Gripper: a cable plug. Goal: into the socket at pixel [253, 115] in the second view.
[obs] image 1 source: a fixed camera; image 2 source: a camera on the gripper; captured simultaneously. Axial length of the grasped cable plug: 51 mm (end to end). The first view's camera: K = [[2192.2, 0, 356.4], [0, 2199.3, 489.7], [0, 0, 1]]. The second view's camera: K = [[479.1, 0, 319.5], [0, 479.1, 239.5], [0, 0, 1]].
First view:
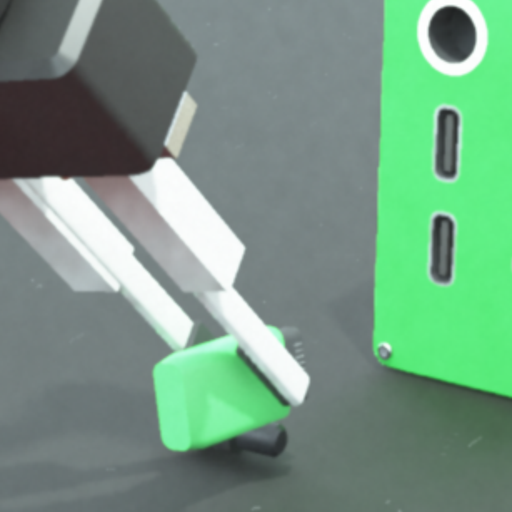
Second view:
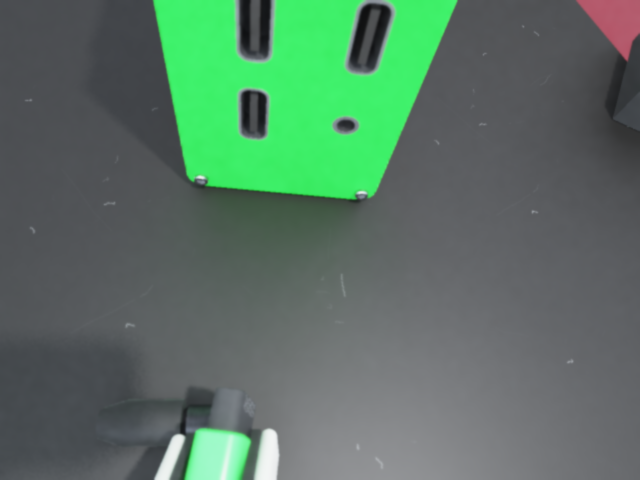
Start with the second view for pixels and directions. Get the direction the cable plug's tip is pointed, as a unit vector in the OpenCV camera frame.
[0.12, -0.87, 0.48]

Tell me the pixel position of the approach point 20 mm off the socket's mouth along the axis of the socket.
(247, 166)

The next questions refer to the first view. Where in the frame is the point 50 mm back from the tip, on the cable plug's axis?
(173, 406)

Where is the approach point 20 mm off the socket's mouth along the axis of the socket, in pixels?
(407, 263)

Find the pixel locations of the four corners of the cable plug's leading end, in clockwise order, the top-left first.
(281, 326), (301, 327), (309, 401), (289, 399)

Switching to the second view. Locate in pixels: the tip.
(237, 396)

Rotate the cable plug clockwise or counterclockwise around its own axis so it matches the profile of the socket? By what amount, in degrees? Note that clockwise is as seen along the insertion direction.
Clockwise, 10 deg

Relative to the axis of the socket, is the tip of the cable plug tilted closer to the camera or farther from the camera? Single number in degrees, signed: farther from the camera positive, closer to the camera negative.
0

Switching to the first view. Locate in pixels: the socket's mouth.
(442, 249)

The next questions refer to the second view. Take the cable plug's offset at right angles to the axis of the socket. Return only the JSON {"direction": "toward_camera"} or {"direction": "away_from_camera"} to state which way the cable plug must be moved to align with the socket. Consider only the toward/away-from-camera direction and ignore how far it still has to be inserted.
{"direction": "toward_camera"}

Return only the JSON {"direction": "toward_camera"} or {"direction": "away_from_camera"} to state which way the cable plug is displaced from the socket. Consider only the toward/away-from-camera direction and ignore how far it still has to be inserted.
{"direction": "away_from_camera"}

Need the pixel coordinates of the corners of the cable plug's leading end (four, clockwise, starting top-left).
(213, 386), (244, 389), (257, 405), (231, 402)

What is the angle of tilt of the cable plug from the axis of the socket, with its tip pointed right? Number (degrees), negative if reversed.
6

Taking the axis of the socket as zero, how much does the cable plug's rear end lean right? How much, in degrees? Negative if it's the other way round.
-6

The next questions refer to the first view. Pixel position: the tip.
(295, 363)

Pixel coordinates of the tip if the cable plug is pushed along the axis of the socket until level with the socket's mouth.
(448, 295)

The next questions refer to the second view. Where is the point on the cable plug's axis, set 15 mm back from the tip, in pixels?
(225, 458)

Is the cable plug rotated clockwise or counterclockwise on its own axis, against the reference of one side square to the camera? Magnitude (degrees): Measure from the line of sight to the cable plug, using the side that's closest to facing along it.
Counterclockwise, 13 deg

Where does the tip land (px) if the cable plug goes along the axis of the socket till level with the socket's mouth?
(262, 145)
